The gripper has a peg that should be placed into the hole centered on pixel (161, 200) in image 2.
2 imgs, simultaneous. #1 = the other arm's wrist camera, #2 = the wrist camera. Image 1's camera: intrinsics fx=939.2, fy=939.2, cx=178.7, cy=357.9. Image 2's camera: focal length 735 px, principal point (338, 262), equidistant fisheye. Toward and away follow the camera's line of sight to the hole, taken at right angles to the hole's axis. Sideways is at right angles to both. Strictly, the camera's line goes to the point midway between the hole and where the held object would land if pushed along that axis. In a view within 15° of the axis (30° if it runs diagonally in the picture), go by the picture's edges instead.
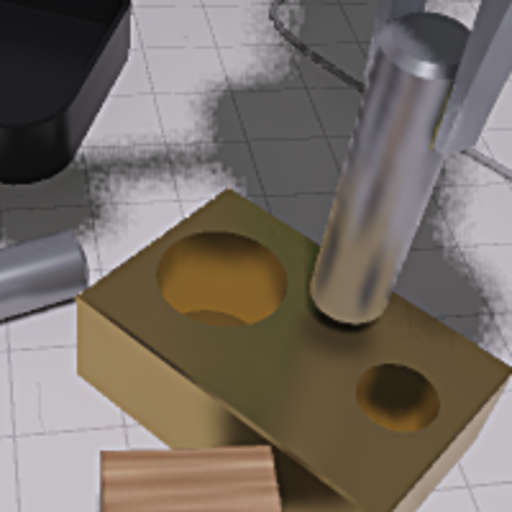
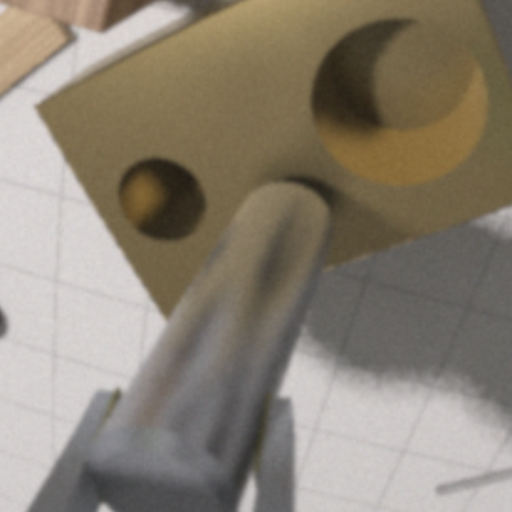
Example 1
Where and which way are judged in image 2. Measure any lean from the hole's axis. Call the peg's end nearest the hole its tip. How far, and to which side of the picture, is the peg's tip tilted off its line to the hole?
4° to the right
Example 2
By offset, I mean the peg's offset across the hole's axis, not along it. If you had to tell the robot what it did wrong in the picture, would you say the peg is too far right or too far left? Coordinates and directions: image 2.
I'd say it's too far right.
